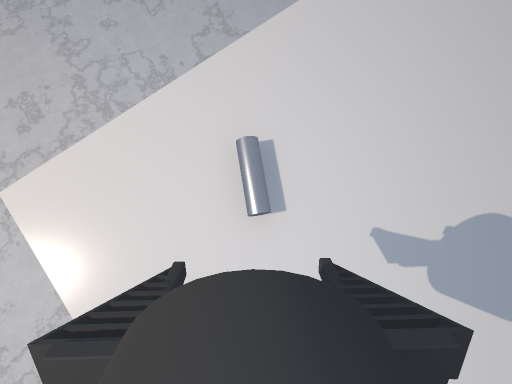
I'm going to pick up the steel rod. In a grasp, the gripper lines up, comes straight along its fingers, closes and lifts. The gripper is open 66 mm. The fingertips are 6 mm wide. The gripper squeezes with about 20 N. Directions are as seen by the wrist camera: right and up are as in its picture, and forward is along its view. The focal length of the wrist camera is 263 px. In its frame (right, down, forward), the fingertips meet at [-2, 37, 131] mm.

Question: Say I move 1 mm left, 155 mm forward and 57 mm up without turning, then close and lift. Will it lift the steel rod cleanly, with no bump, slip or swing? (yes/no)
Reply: yes

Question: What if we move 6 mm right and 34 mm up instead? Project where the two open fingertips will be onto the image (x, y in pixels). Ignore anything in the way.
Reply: [198, 198] and [330, 196]

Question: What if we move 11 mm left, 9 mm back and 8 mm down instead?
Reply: [155, 291] and [298, 287]

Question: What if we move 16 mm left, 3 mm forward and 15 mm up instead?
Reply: [156, 236] and [286, 233]

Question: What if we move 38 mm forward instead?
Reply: [201, 250] and [304, 248]
